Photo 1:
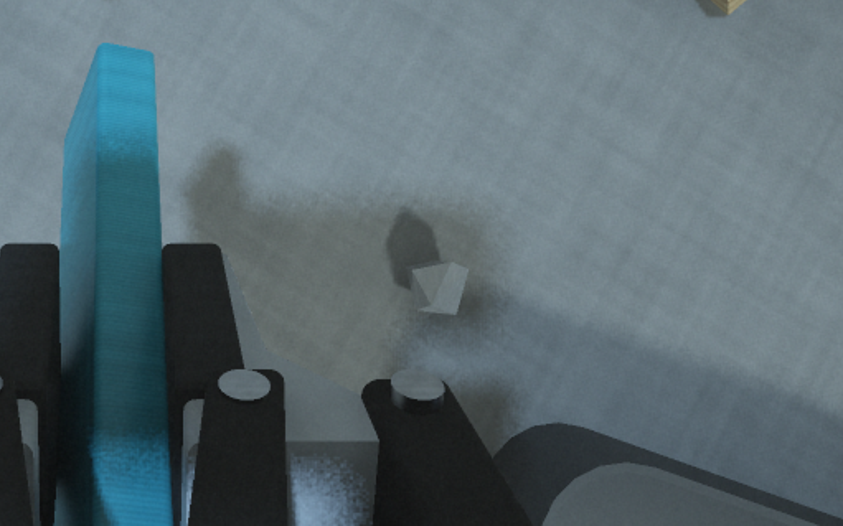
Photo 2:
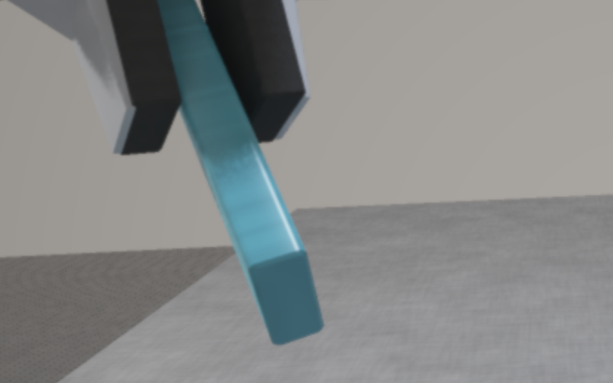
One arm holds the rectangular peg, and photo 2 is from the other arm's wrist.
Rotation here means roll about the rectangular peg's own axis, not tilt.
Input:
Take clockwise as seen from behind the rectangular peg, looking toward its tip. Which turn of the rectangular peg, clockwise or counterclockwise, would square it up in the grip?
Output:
counterclockwise
